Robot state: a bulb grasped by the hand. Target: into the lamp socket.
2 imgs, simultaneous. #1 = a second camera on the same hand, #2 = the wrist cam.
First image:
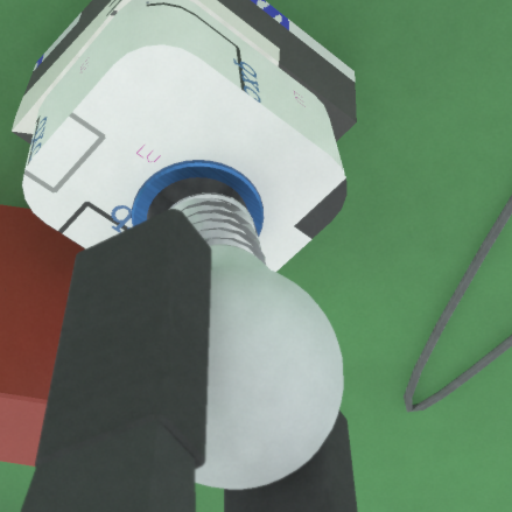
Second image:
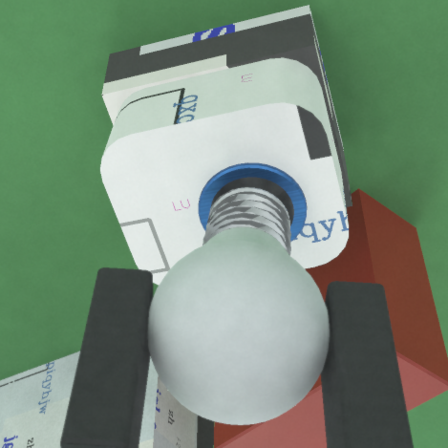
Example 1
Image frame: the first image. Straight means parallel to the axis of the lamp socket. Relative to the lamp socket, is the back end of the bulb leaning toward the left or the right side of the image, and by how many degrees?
Toward the right side, 3.9 degrees
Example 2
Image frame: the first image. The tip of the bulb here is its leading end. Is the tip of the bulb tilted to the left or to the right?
The tip is tilted to the left.
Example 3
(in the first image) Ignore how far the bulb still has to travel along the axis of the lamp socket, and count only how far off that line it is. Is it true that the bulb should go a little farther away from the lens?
Yes
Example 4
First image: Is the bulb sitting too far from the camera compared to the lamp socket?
No
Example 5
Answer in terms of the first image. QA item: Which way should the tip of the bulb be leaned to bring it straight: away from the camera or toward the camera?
The tip should be leaned 4.5° toward the camera.
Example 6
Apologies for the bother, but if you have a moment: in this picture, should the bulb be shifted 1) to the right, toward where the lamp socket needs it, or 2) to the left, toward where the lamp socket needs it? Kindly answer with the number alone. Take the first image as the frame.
2
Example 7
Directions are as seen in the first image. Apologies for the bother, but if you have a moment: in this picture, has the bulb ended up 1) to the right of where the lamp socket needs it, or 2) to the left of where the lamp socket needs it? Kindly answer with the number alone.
1
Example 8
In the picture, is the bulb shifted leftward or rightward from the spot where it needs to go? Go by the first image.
It's shifted rightward.
